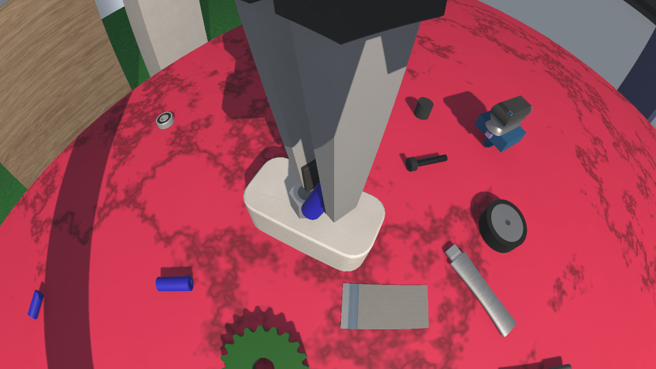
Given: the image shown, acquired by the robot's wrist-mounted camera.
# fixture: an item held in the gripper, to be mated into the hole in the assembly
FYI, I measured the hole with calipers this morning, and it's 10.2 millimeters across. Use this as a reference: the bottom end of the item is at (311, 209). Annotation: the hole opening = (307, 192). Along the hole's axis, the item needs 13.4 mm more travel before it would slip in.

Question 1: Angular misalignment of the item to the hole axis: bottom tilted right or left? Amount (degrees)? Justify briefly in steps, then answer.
Bottom at (311, 209)
10 mm back along its center line: (318, 201)
If it were straight, that would be at (311, 198)
The difference has a component of 7.0 px right
At about 2.39 px/mm, that's 7.0 / 2.39 = 2.9 mm
Its top leans asin(2.9 / 10) = 17° that way, so its bottom points left
So: left, 17°
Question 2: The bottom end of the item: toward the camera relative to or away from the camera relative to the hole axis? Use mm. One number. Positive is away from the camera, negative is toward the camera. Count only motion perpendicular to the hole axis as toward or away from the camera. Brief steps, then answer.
Bottom at (311, 209), hole at (307, 192)
Gap along the axis ≈ 13.4 mm
Pushed straight in, it lands at (311, 222)
Its miss has a component of 30.3 px toward the camera
Scale that way ≈ 1.73 px/mm
Offset = 30.3 / 1.73 = 17.5 mm
So: -17.5
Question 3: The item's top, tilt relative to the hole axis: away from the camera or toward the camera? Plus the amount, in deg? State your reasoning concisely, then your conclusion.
Bottom at (311, 209)
10 mm back along its center line: (318, 201)
If it were straight, that would be at (311, 198)
The difference has a component of 2.0 px toward the camera
At about 2.08 px/mm, that's 2.0 / 2.08 = 1.0 mm
Its top leans asin(1.0 / 10) = 6° that way, so its bottom points away from the camera
So: toward, 6°
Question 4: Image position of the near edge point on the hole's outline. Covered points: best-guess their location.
(307, 200)
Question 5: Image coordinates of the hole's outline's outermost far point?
(307, 184)
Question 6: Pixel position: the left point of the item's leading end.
(301, 208)
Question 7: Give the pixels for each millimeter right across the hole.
1.9
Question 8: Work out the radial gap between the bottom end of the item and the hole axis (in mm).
17.6 mm
